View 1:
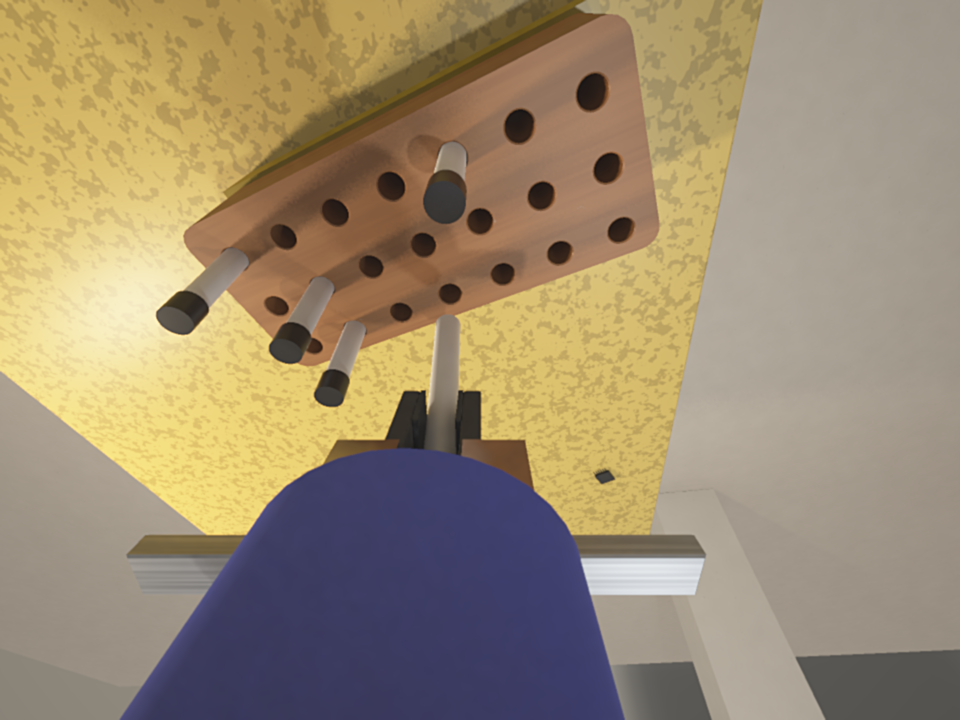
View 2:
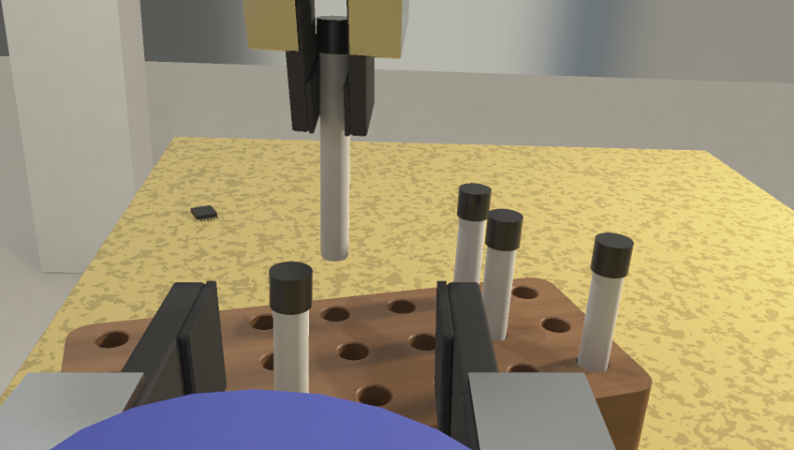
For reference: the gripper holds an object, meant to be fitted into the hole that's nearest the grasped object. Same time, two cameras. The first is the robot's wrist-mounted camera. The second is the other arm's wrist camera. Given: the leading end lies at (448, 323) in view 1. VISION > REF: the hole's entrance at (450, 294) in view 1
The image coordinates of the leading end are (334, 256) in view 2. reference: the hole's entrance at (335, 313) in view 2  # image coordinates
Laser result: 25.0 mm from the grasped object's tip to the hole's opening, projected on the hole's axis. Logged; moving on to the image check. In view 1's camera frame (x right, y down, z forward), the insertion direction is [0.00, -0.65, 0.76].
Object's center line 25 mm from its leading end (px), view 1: (445, 362)
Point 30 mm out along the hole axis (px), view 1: (446, 331)
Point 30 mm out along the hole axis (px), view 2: (336, 243)
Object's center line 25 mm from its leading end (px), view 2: (334, 192)
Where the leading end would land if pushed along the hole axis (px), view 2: (333, 314)
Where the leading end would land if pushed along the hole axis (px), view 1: (451, 292)
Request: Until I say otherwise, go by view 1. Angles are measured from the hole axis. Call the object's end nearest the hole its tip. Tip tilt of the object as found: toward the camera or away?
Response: As found, the tip is tilted 2° toward the camera.
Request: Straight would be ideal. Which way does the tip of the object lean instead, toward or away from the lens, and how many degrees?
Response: Toward the lens, 2°
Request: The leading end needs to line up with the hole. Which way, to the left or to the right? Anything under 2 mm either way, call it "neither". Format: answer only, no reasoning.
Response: neither
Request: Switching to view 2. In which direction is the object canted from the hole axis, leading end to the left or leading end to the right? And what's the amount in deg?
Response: 1 degree right
